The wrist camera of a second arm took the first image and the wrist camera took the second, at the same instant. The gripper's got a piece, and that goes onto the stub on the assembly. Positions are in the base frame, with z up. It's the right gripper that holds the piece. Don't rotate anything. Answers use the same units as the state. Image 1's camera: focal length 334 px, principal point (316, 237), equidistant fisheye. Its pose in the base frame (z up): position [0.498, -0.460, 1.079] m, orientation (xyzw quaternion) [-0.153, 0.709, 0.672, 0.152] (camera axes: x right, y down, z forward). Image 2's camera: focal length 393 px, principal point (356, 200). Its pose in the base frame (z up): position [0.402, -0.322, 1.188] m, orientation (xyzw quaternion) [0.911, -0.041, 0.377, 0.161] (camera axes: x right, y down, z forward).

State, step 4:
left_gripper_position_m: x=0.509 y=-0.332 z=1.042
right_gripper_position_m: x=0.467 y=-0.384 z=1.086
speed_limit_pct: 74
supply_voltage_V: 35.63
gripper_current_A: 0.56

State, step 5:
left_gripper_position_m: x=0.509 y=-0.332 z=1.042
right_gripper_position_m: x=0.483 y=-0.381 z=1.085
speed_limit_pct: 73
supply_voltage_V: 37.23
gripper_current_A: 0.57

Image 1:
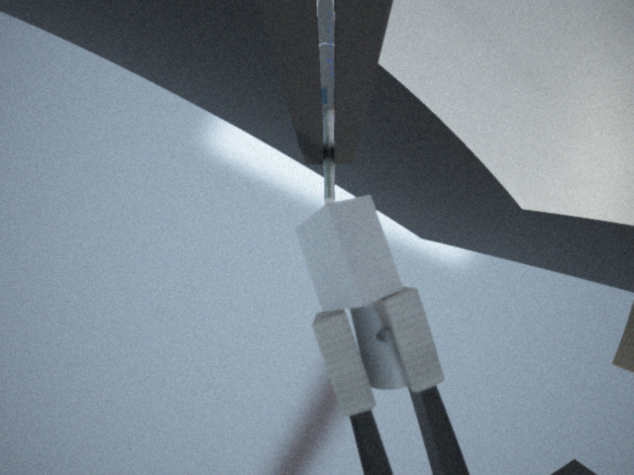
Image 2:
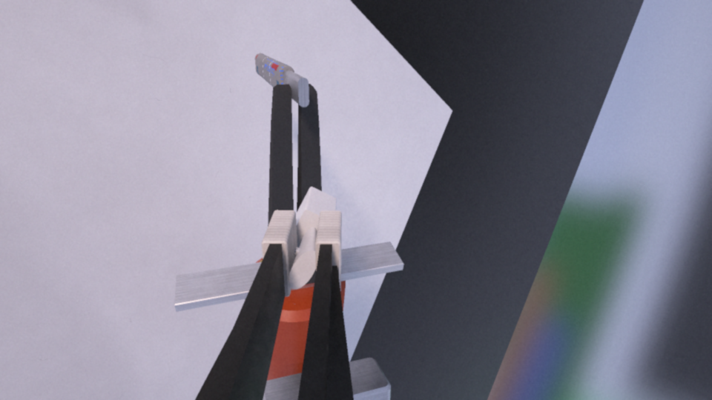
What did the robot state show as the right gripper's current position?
x=0.483 y=-0.381 z=1.085
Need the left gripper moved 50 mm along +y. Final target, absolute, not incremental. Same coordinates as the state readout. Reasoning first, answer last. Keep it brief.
Now at x=0.509 y=-0.332 z=1.042
Move by x=0.000 y=0.050 z=0.000
x: 0.509 + 0.000 = 0.509
y: -0.332 + 0.050 = -0.282
z: 1.042 + 0.000 = 1.042
So: x=0.509 y=-0.282 z=1.042
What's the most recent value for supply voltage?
37.23 V
